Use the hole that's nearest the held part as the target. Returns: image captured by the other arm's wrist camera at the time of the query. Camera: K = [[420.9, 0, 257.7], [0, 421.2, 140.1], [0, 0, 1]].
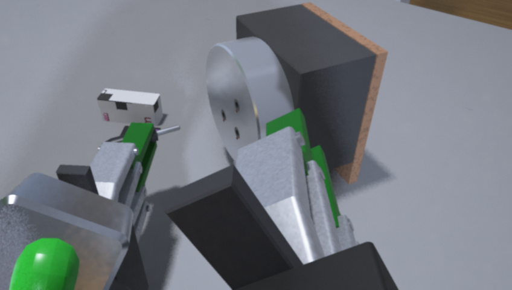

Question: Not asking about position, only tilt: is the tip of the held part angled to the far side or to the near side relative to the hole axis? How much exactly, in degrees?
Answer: Hard to tell from this view: probably between 25° to the near side and 7° to the far side. A closer look or another angle would help.
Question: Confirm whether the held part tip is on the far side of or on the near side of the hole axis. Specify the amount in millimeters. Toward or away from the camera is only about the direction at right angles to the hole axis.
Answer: Unclear from this view: probably between 6.0 mm to the near side and 5.0 mm to the far side. A closer look or another angle would help.
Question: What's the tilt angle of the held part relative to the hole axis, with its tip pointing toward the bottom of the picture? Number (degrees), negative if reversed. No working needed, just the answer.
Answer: 0
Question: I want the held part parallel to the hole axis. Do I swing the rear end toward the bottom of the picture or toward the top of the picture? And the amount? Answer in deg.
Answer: 0°
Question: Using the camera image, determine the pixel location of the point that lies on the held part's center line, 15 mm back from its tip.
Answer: [160, 132]
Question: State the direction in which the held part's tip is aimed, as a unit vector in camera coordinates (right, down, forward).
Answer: [0.89, -0.27, 0.37]
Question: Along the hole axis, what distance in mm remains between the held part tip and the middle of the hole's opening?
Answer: 35.8 mm
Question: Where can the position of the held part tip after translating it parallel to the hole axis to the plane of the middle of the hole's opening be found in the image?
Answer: [223, 115]
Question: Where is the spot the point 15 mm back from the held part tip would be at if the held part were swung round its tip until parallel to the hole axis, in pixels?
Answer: [160, 132]
